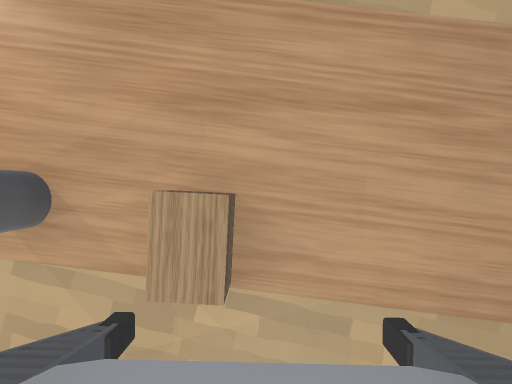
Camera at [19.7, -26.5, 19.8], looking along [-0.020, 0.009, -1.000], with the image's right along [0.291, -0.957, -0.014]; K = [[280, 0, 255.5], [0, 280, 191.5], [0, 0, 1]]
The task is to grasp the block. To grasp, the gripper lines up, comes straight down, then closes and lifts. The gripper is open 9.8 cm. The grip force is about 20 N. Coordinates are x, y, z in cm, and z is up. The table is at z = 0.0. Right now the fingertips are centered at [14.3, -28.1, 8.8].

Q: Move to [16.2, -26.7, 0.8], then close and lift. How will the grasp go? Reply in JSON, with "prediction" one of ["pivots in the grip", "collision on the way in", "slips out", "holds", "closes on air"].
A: {"prediction": "collision on the way in"}

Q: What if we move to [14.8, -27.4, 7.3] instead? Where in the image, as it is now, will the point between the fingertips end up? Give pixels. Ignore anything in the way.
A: [247, 296]

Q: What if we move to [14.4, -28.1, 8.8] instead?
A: [258, 326]

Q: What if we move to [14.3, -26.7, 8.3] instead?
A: [227, 313]

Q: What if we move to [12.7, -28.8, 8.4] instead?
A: [263, 365]

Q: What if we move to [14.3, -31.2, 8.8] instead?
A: [333, 351]

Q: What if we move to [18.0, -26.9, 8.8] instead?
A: [257, 230]
